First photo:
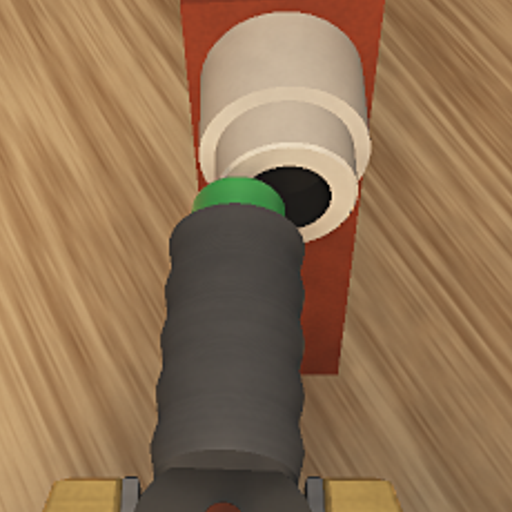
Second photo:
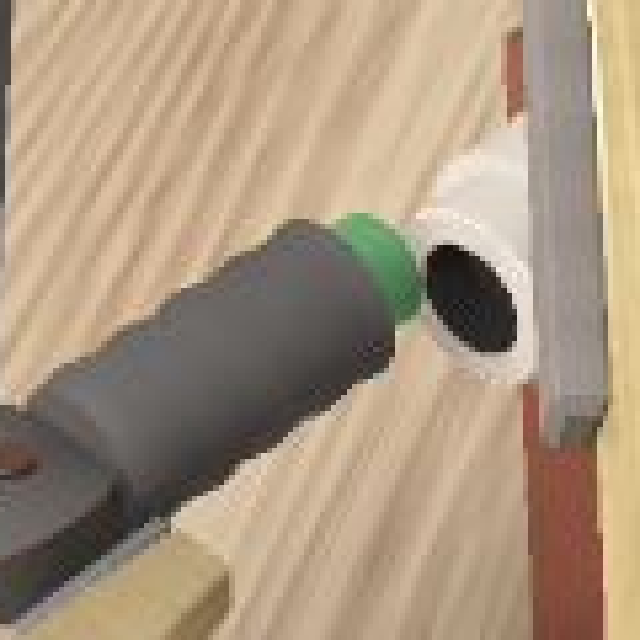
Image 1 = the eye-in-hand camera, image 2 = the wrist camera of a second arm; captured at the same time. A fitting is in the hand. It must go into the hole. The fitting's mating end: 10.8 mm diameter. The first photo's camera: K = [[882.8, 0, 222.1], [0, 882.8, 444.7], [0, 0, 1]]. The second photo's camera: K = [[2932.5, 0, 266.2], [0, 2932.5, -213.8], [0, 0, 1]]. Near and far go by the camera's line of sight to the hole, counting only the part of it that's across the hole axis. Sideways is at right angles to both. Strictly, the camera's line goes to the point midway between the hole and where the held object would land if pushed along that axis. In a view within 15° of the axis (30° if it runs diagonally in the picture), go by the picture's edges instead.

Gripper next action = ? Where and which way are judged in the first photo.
Tilt the fitting's tail end 3 deg to the right, pivoting on its tip. Shift the fitting 5.7 mm to the right and 4.1 mm further from the camera. Then guide it straight in.
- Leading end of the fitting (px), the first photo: (238, 208)
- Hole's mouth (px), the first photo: (286, 199)
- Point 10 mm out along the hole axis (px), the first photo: (289, 264)
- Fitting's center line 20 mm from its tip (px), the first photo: (231, 353)
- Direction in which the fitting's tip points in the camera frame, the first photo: [0.04, -0.89, 0.45]
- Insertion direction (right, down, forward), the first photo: [0.00, -0.89, 0.46]
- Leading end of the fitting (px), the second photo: (381, 265)
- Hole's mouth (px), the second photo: (470, 299)
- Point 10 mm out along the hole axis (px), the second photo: (394, 356)
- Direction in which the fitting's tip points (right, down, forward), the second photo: [0.72, -0.37, 0.58]
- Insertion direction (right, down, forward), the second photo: [0.69, -0.38, 0.62]
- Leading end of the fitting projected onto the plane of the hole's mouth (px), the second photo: (418, 238)
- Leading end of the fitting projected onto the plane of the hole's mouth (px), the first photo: (238, 177)
